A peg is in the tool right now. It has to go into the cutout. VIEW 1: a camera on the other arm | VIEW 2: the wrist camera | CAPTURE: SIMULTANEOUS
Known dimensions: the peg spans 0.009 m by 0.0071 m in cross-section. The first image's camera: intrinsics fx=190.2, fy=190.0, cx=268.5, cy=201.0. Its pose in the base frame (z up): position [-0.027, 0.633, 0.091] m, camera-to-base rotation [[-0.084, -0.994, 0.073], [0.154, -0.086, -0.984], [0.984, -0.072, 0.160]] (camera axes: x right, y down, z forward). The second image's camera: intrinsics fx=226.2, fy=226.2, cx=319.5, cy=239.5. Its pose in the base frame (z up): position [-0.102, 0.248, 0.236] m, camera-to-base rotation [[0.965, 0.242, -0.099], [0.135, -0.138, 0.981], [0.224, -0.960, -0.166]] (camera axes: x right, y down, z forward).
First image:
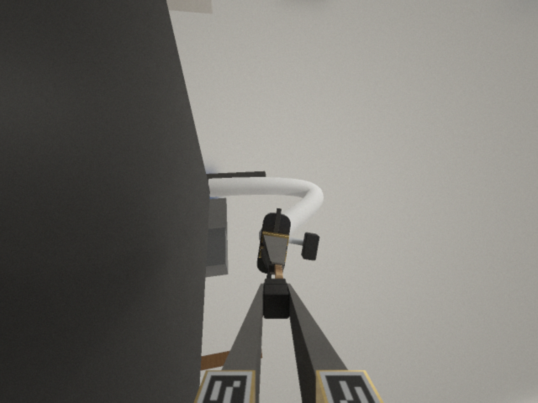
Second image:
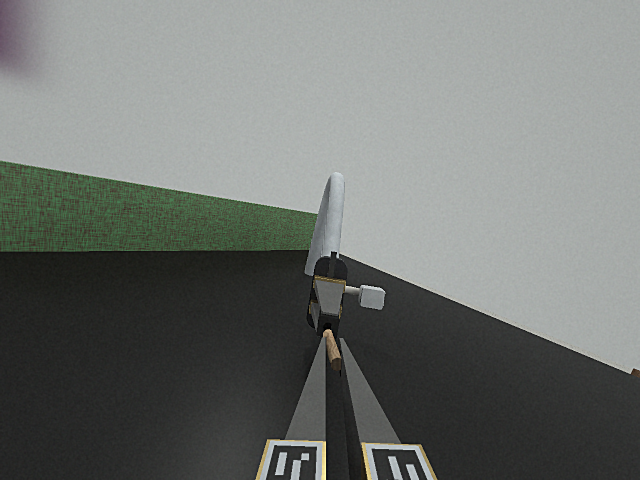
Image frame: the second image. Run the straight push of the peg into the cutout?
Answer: Not yet. Tilt the peg's back end 8 degrees left, pivoting on its tip. Turn it 9 degrees clockwise, as seen from its back end. Shift the peg 5.5 mm away from the camera. Then guide it straight in.
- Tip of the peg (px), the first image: (279, 277)
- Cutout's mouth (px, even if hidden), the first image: (275, 289)
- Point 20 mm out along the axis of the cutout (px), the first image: (274, 280)
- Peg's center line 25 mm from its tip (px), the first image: (277, 266)
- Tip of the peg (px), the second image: (328, 334)
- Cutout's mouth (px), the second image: (328, 327)
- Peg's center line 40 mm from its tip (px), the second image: (336, 361)
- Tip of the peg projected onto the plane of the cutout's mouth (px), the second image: (327, 321)
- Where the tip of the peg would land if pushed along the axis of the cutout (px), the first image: (280, 290)
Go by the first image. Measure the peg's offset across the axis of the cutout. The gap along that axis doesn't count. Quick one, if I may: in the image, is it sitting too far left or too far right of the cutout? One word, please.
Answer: right
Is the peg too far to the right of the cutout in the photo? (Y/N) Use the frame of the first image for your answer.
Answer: Y
